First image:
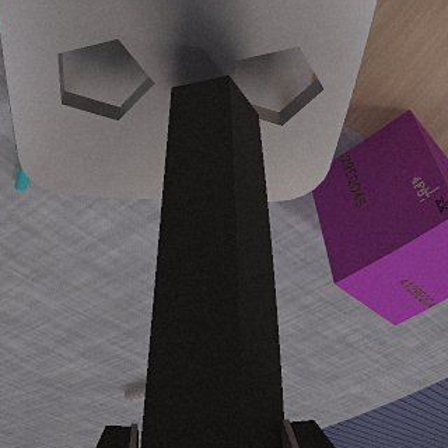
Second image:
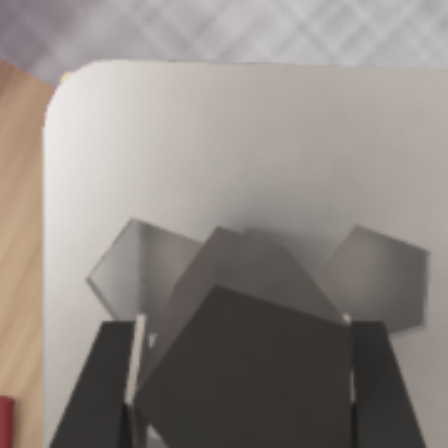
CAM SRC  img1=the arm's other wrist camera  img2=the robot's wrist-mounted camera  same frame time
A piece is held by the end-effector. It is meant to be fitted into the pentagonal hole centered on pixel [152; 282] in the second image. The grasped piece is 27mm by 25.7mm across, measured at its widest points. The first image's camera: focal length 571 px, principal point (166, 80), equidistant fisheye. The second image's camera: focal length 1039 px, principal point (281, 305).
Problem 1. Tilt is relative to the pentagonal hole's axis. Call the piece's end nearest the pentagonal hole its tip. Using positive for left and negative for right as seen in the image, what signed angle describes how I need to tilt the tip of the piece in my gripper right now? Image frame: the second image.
-3.3°

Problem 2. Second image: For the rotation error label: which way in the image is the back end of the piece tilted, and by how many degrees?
Right, 3.3°

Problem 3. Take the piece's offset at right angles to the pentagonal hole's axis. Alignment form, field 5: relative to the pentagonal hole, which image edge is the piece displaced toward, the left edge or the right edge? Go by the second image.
Right edge

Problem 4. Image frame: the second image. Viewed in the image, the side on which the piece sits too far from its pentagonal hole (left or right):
Right

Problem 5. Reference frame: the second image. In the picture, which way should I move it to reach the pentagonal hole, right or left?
left

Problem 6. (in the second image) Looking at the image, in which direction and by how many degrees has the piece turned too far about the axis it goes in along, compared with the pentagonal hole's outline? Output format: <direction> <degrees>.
counterclockwise 1.8

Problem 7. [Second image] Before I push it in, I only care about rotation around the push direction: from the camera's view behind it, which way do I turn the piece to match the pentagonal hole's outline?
Clockwise
